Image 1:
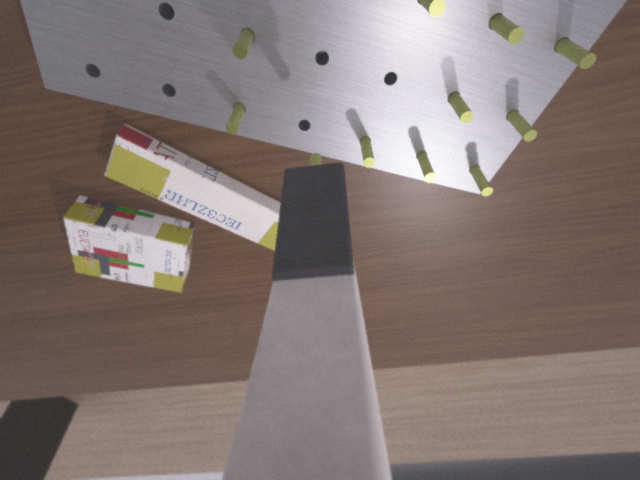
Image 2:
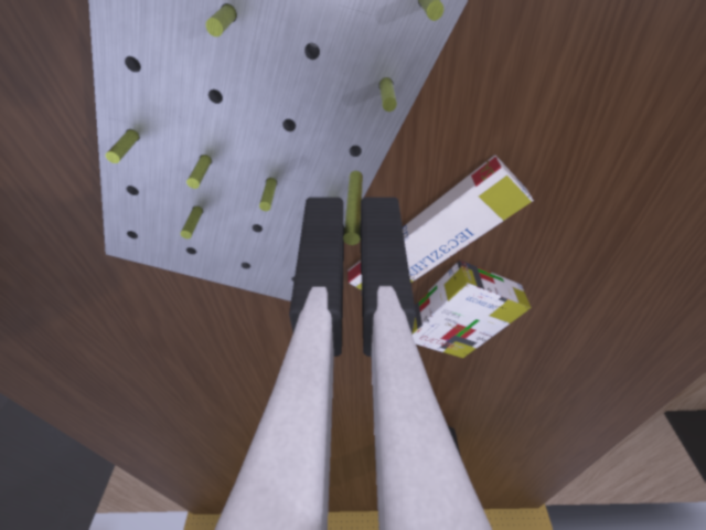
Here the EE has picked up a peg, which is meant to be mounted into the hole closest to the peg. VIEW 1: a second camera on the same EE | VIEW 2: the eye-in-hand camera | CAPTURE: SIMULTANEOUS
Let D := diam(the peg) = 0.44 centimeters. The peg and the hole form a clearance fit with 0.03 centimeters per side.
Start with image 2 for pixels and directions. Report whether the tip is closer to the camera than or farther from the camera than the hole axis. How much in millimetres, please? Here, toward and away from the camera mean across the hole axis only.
5 mm closer
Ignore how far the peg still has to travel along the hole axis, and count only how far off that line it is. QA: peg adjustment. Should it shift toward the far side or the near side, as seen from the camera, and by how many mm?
Far side, 5 mm
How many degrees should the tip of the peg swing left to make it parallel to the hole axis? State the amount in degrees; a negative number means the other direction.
2.8
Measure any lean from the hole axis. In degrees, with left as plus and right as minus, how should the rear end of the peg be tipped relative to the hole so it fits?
-2.8°
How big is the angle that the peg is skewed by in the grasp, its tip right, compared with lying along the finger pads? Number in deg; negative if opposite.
2.8
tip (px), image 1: (315, 158)
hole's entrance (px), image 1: (304, 125)
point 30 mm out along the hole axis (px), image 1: (302, 167)
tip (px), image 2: (356, 176)
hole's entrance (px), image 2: (355, 151)
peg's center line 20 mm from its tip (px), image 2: (353, 215)
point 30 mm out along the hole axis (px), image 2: (356, 197)
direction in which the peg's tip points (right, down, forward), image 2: [0.04, -0.71, 0.70]
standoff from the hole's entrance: 25 mm
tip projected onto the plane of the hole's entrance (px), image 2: (355, 139)
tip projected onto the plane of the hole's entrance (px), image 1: (316, 123)
